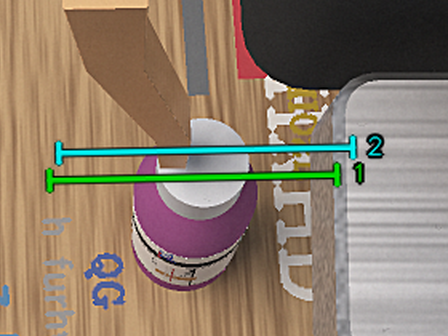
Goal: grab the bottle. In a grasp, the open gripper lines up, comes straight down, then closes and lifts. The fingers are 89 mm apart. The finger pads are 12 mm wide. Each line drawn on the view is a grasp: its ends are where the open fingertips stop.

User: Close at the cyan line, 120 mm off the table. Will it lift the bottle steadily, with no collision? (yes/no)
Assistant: no
